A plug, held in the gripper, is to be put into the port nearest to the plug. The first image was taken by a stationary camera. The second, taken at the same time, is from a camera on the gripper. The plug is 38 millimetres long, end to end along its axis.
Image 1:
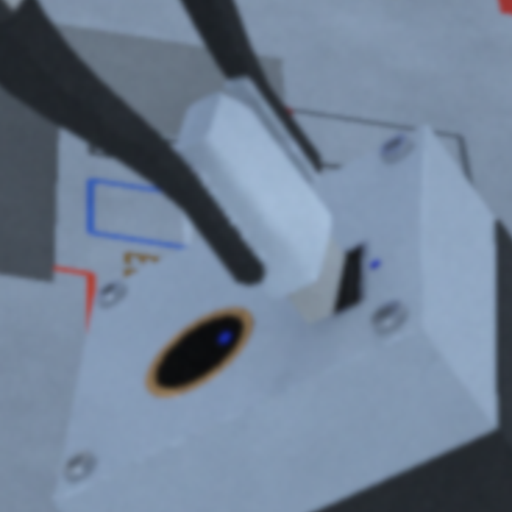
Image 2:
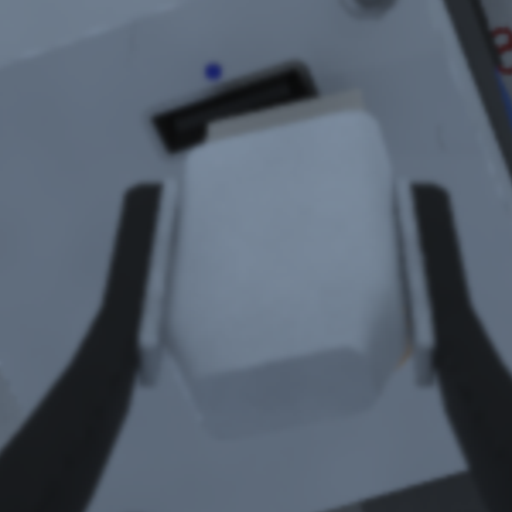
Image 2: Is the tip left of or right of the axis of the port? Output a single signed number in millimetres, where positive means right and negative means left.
6.4
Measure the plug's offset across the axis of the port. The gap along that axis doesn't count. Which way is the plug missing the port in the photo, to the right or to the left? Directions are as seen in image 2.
It's missing it to the right.
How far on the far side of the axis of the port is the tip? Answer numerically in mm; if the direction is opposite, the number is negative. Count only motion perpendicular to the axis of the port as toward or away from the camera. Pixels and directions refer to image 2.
-0.9
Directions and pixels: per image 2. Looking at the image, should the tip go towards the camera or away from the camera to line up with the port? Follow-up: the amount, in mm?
0.9 mm away
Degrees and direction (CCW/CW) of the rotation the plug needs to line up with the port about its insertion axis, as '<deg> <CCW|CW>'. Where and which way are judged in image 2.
5.4 CCW
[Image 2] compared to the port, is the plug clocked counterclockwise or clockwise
clockwise
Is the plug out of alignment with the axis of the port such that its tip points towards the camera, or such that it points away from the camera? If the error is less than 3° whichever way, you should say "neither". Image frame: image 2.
neither
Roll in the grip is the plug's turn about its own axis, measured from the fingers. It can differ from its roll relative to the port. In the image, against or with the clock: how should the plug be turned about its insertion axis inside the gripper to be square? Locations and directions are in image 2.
with the clock
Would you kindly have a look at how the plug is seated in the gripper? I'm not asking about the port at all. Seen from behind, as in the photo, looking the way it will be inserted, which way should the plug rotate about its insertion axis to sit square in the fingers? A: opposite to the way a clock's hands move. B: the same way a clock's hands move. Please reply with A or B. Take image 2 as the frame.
B
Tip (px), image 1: (327, 290)
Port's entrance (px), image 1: (347, 279)
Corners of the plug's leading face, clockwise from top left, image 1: (322, 266), (345, 255), (332, 314), (308, 325)
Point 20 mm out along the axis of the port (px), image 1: (283, 192)
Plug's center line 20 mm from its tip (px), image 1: (260, 202)
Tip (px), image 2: (289, 122)
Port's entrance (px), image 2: (231, 111)
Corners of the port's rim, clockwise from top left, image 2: (149, 116), (297, 66), (315, 107), (168, 155)
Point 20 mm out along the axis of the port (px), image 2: (222, 225)
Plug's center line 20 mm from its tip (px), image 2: (287, 244)
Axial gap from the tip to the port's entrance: 3.1 mm
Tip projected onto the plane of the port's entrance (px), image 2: (289, 107)
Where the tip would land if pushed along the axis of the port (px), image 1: (337, 303)
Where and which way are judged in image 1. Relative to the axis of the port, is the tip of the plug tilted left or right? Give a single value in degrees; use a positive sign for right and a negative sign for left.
0.5
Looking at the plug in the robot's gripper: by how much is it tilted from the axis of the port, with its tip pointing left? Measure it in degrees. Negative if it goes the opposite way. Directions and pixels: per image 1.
-0.5
